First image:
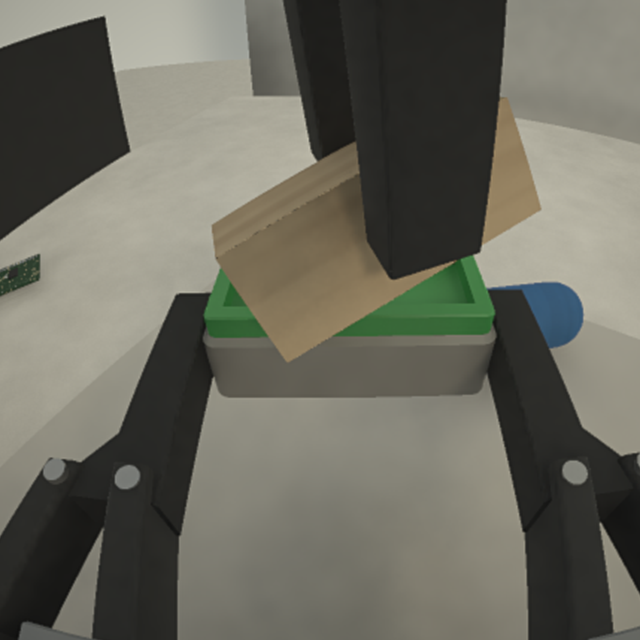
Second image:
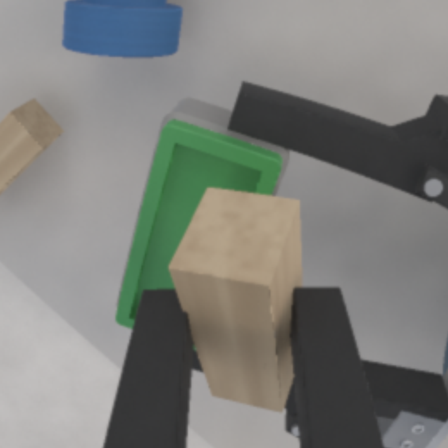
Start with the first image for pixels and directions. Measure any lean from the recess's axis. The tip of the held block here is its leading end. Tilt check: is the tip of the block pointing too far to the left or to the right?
right
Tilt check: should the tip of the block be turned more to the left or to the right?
left
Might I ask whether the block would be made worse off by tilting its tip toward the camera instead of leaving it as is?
Yes
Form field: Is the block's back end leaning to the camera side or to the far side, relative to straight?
The back end leans 3° to the far side.
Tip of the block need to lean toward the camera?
No
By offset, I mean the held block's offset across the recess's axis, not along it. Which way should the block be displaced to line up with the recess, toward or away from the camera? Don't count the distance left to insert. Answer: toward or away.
away
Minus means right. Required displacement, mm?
10 mm
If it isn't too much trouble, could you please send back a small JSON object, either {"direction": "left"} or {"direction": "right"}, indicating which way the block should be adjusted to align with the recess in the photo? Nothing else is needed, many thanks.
{"direction": "left"}
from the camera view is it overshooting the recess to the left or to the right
to the right
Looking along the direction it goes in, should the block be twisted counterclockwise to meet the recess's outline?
No.
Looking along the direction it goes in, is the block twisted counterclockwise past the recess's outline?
Yes.
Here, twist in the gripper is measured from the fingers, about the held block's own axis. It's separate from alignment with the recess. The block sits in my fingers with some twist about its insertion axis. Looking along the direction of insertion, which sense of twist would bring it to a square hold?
Clockwise
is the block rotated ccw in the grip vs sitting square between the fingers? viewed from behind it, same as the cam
yes
